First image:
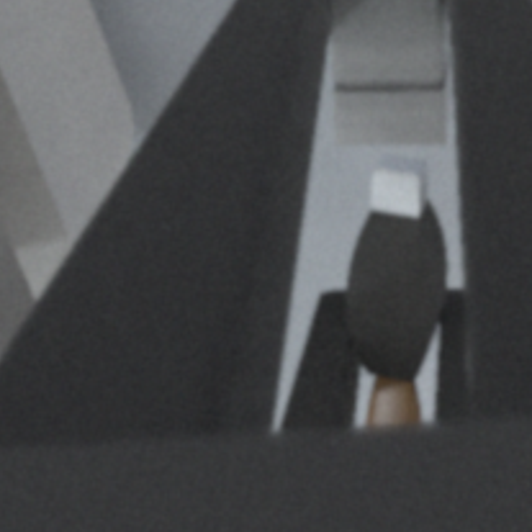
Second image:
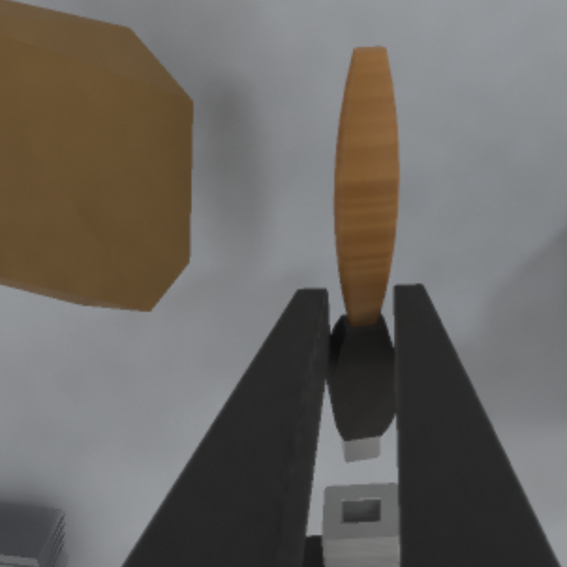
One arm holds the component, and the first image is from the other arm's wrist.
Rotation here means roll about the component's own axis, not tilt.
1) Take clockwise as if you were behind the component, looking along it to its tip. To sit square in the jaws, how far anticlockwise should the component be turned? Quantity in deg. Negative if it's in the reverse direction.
-11
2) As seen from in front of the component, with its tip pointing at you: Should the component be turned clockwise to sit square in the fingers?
No
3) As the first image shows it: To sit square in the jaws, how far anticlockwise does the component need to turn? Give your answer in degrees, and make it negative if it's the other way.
11
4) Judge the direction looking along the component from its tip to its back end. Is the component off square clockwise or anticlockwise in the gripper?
Clockwise
